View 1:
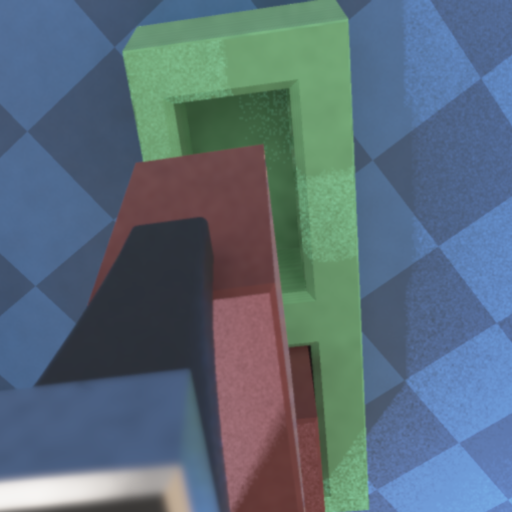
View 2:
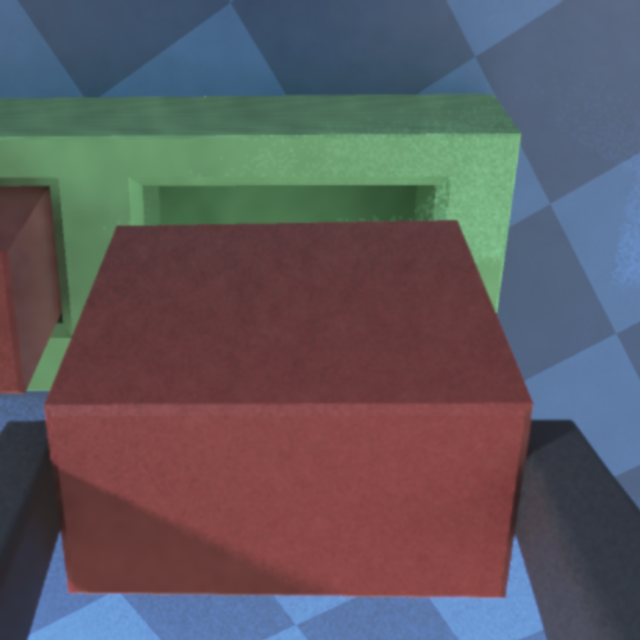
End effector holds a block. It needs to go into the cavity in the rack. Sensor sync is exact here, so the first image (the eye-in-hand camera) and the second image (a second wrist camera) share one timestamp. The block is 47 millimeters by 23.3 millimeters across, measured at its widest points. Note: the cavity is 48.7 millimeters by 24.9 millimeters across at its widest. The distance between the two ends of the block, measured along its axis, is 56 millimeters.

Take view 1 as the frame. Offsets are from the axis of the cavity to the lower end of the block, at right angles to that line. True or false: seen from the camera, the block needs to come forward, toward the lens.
True
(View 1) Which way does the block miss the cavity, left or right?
left
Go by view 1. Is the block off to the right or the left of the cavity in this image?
The left
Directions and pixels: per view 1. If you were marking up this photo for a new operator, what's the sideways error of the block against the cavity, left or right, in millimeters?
Left, 5.1 mm
